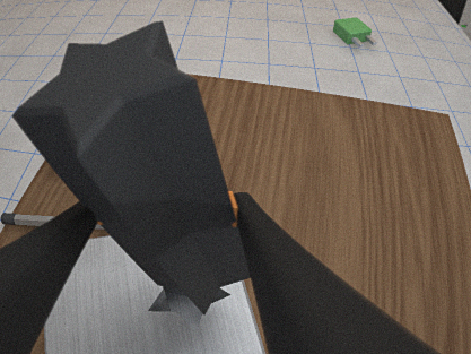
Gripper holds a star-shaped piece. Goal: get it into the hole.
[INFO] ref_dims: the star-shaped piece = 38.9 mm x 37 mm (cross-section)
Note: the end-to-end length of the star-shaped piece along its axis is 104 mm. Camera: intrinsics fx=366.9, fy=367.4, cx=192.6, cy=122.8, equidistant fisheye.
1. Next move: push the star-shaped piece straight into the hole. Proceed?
No. Swing the star-shaped piece's upper end 11° right, pivoting on its lower end. Turn it 11° counterclockwise, as seen from its upper end. Shift the star-shaped piece 8.7 mm left and 2.0 mm to the far side. Then guide it straight in.
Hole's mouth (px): (187, 291)
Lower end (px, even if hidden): (204, 269)
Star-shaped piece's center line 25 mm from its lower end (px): (190, 245)
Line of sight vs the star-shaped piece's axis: 24°
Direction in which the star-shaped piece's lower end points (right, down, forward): [0.22, 0.67, 0.70]
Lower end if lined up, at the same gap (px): (182, 266)
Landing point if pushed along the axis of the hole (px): (205, 293)
